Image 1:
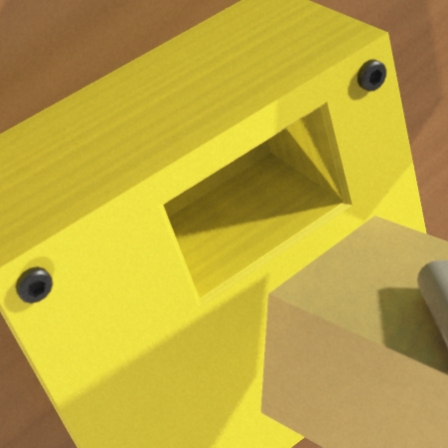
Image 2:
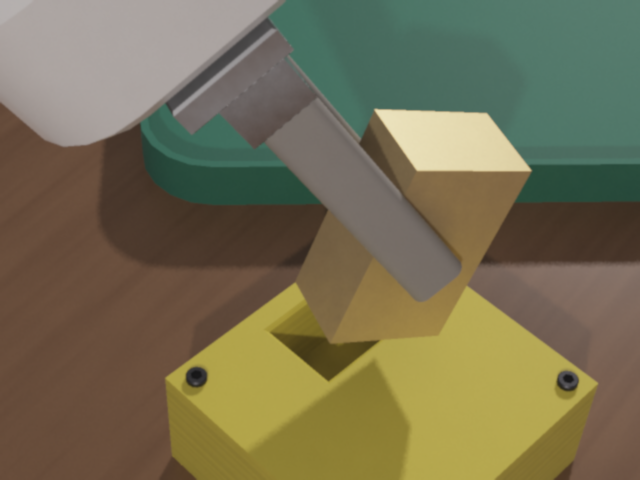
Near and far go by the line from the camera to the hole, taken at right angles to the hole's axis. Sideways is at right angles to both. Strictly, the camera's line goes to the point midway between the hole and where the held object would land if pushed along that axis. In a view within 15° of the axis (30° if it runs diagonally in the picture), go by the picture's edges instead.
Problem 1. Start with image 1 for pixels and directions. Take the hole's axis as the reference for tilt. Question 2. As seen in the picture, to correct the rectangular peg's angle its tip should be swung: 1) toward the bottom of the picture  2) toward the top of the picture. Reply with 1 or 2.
2
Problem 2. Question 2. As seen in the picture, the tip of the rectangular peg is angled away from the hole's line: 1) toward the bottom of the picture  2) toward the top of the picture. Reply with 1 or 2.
1
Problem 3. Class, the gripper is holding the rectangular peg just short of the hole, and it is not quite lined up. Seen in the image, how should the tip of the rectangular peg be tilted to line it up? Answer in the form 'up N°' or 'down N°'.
up 15°
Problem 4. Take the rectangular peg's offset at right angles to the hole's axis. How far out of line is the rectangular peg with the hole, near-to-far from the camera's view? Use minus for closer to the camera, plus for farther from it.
+8.0 mm
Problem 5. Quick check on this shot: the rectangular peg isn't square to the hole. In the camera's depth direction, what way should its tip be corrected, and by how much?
Away from the camera, 14°
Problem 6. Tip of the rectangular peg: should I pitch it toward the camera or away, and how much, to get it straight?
Away, 14°
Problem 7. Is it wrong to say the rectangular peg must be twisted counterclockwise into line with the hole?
No
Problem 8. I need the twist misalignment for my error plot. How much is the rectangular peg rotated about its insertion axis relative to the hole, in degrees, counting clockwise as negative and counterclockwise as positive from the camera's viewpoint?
-21°
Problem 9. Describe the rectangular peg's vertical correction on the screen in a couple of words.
Move it up
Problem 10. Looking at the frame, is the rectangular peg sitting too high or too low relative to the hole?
Too low
